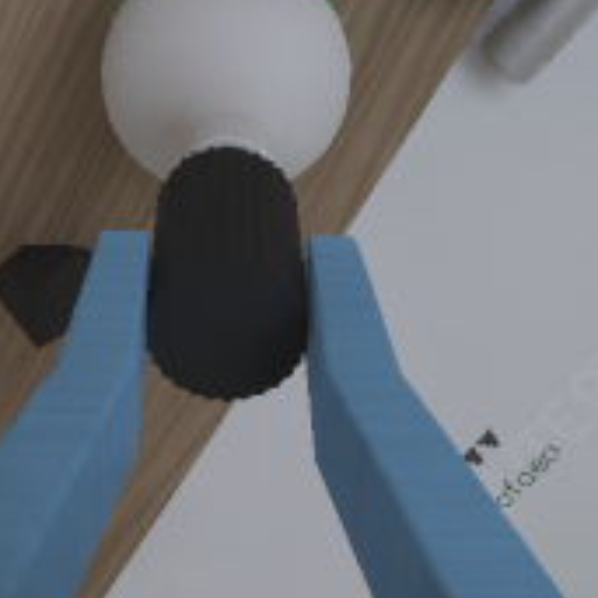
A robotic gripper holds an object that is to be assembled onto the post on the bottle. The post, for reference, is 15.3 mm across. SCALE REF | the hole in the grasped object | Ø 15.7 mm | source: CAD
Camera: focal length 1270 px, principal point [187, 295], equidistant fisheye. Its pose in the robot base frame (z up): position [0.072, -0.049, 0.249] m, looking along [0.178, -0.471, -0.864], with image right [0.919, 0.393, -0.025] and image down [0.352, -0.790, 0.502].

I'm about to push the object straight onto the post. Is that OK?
Yes. It's lined up and straight, so guide it straight on.

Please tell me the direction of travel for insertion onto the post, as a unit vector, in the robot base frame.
[0.00, 0.00, -1.00]

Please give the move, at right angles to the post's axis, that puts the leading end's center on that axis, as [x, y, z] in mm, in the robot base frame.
[0.0, 0.0, 0.0]
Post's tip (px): [226, 186]
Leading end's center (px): [226, 210]
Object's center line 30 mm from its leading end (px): [227, 324]
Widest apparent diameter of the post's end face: 106 px
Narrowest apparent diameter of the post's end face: 95 px
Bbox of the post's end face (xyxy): [173, 137, 279, 233]
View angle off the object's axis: 26°
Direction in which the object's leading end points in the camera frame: [0.03, -0.50, 0.86]
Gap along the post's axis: 7.8 mm
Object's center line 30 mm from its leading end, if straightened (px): [227, 324]
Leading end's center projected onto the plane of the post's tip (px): [226, 186]
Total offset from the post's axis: 0.0 mm
